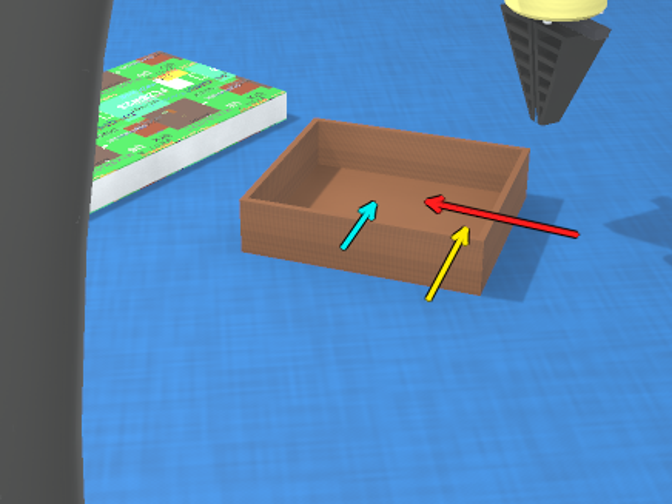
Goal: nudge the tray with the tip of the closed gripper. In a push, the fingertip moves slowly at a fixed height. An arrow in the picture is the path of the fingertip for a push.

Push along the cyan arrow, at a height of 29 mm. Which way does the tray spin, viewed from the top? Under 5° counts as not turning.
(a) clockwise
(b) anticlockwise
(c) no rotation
c

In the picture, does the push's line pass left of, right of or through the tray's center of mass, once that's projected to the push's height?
Through it

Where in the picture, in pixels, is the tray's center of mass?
(389, 207)

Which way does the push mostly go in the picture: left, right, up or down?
up

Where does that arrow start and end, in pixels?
From (343, 247) to (373, 204)
